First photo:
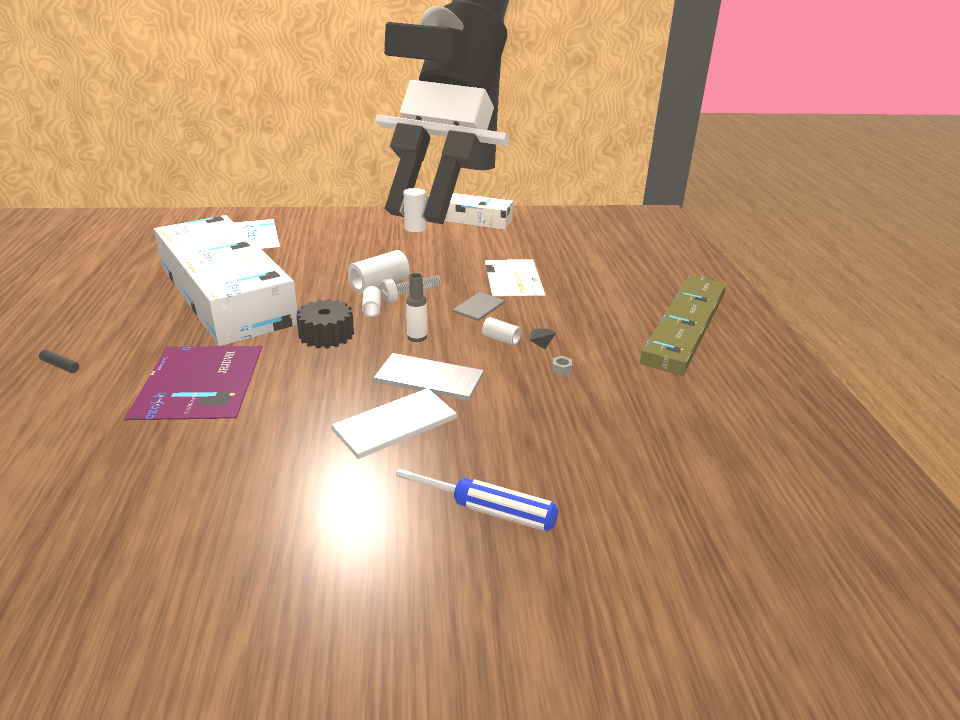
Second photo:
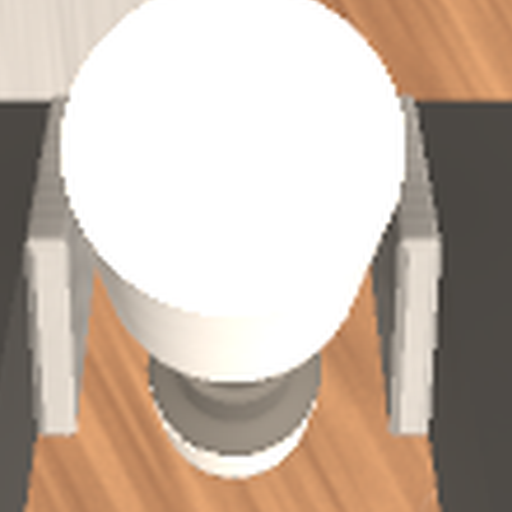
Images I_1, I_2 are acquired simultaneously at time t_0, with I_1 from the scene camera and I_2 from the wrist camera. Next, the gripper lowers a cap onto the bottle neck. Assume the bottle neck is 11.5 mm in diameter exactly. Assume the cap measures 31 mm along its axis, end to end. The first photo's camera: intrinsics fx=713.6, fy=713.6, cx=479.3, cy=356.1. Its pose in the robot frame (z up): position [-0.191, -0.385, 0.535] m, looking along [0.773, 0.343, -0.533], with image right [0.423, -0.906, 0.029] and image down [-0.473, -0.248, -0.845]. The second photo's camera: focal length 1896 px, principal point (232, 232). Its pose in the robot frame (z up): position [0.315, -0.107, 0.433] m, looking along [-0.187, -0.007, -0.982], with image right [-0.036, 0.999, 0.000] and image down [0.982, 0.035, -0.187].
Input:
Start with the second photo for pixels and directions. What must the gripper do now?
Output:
It's lined up and straight, so push it straight on.
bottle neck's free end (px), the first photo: (415, 275)
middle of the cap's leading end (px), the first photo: (415, 228)
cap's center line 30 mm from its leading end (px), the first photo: (414, 193)
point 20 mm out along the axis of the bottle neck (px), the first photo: (415, 254)
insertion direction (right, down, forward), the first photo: [-0.03, 0.85, 0.53]
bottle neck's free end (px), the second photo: (235, 337)
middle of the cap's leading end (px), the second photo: (232, 253)
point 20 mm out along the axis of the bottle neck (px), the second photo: (235, 304)
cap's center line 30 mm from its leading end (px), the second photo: (233, 151)
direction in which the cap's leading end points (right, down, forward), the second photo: [0.00, 0.18, 0.98]
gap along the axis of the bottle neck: 43.3 mm
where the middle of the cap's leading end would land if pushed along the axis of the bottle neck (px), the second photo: (232, 339)
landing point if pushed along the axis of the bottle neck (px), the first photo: (416, 275)
